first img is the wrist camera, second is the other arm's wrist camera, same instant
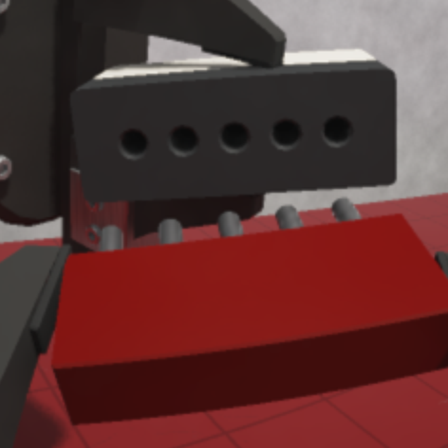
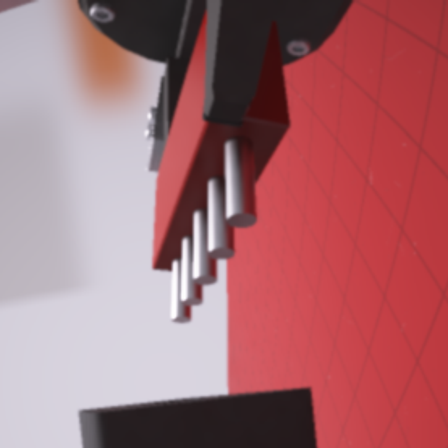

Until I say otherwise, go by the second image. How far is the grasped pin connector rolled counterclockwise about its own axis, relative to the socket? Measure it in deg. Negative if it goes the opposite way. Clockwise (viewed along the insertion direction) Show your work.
Across its leading end, its midline runs from (193, 279) to (216, 281)
Matched to the socket, that would run from (193, 279) to (216, 281)
So it's rolled about 0°
Answer: 0
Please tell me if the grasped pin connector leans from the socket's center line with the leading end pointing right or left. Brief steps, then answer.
Leading end at (205, 280)
20 mm back along its center line: (205, 157)
If it were straight, that would be at (186, 143)
The difference has a component of 19.0 px right
At about 7.01 px/mm, that's 19.0 / 7.01 = 2.7 mm
Its tail end leans asin(2.7 / 20) = 8° that way, so its leading end points left
Answer: Left
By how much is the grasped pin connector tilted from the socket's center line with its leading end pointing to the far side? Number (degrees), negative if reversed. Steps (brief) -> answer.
If it were straight, the grasped pin connector would be seen about 102° from end-on
It's seen about 114° from end-on
Its tail end leans 114 - 102 = 12° to the far side, so its leading end points to the near side
Answer: -12
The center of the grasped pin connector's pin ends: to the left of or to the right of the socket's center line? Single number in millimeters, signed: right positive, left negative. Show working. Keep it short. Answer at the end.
Leading end at (205, 280), socket at (156, 402)
Gap along the axis ≈ 15.0 mm
Pushed straight in, it lands at (219, 395)
Its miss has a component of 63.1 px right
Scale that way ≈ 7.88 px/mm
Offset = 63.1 / 7.88 = 8.0 mm
Answer: 8.0
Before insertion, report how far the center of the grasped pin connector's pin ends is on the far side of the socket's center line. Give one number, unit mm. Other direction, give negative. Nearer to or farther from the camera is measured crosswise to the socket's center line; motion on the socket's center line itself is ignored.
1.0
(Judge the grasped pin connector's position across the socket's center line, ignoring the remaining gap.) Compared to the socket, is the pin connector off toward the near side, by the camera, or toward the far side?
Toward the far side, 1.0 mm.
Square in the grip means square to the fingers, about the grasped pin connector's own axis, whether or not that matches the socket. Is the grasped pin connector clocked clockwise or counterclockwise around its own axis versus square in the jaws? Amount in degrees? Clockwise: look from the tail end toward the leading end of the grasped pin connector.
Counterclockwise, 3°
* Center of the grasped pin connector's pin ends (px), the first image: (228, 221)
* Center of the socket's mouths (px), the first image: (234, 137)
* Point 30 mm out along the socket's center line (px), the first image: (224, 204)
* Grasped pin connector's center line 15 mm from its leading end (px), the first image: (245, 288)
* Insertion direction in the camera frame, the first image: [0.03, -0.29, 0.96]
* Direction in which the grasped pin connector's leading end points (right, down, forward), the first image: [-0.14, -0.44, 0.89]
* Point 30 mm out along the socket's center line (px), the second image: (131, 179)
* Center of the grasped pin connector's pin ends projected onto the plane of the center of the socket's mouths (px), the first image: (232, 186)
